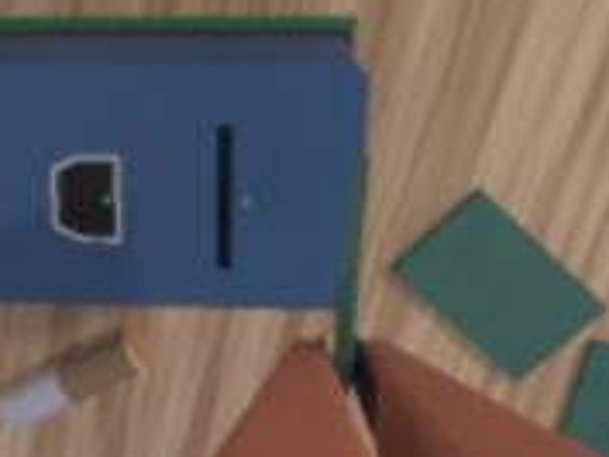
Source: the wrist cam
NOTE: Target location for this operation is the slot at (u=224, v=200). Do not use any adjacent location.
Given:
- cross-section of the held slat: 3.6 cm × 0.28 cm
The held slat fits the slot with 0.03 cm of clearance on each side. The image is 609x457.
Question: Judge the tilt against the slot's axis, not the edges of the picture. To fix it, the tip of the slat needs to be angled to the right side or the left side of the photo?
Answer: It needs to be angled to the left side.

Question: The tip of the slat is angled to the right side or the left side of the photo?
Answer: It is angled to the right side.

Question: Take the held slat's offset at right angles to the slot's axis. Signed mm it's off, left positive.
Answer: -27.6 mm

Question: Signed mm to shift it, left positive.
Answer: 27.6 mm

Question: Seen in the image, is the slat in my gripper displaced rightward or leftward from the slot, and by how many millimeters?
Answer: Rightward, 27.6 mm
